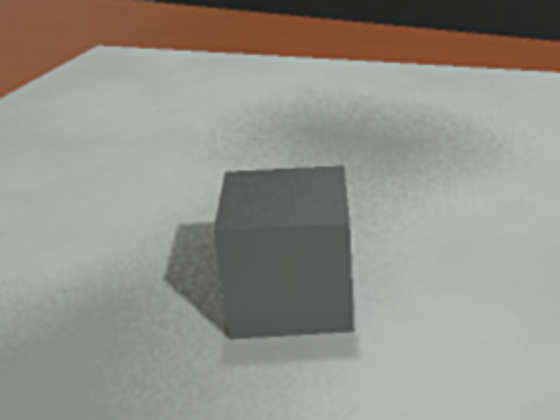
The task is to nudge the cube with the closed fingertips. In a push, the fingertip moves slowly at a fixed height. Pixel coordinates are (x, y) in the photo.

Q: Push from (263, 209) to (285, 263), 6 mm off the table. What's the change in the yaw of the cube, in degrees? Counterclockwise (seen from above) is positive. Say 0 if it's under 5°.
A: 0
